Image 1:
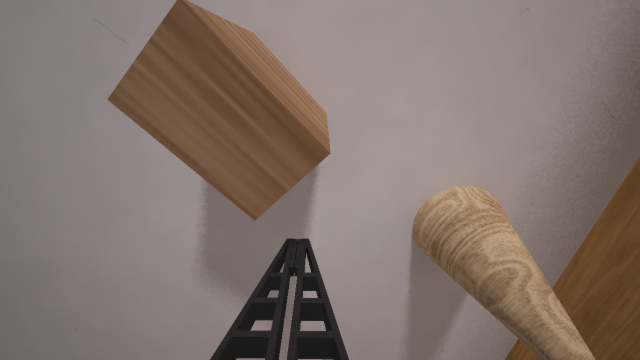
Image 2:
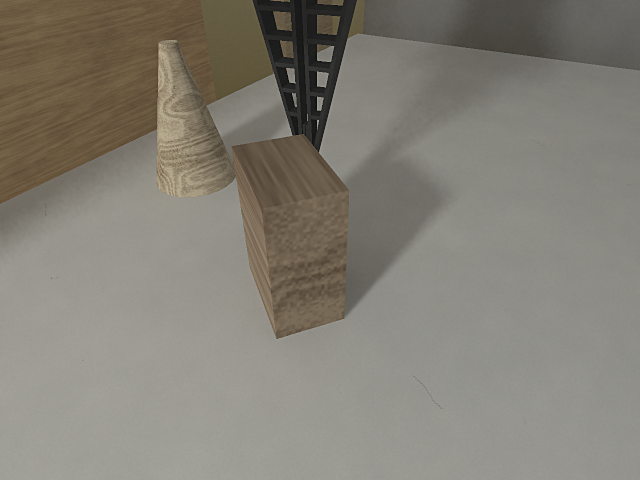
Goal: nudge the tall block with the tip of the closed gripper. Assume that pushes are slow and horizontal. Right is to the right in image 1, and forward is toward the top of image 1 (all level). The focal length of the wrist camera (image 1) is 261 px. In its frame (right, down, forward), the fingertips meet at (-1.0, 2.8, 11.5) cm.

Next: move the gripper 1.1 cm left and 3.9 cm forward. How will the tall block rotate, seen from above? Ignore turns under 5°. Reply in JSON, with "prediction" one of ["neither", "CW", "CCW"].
{"prediction": "neither"}

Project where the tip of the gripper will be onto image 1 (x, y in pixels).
(265, 160)

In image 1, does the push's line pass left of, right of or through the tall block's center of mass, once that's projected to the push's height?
Through it

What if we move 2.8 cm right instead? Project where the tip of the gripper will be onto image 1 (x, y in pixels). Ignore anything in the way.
(360, 243)

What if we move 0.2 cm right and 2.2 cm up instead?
(299, 279)

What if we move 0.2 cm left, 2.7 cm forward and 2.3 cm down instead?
(296, 166)
